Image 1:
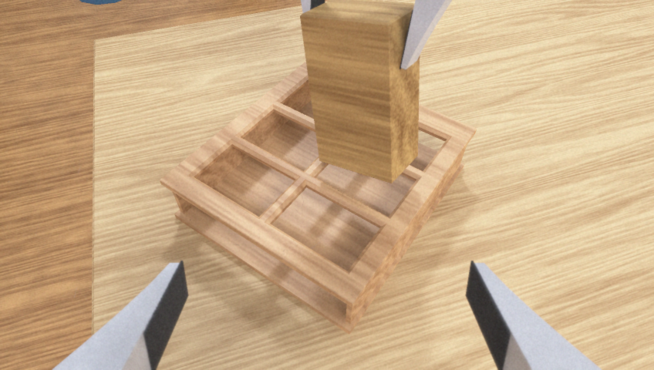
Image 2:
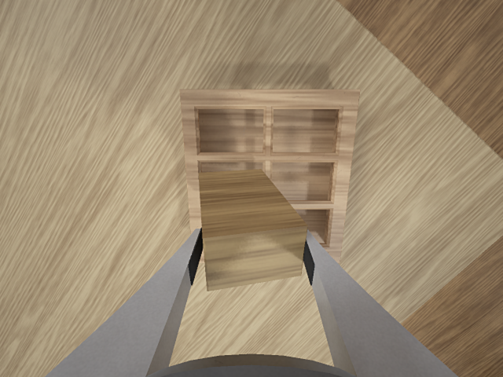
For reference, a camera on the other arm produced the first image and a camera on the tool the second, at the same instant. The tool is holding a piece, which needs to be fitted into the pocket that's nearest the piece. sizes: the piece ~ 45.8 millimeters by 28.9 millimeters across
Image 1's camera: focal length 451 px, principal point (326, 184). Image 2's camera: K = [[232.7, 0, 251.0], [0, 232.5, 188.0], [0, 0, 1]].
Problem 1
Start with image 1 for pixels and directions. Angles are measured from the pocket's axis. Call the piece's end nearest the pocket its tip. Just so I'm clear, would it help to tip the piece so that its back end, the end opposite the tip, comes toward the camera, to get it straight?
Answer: Yes
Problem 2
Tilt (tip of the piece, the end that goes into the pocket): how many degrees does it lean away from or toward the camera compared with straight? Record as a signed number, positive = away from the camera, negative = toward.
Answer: -13°
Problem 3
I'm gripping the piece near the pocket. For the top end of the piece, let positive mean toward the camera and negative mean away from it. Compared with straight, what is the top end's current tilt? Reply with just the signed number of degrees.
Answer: -13
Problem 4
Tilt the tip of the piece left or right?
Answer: Left
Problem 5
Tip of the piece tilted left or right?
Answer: Right
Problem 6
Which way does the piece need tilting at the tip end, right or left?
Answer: Left
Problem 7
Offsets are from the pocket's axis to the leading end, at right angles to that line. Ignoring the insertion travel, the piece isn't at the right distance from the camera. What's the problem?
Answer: It's too far from the camera.
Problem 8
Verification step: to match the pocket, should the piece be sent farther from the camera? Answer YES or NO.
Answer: NO
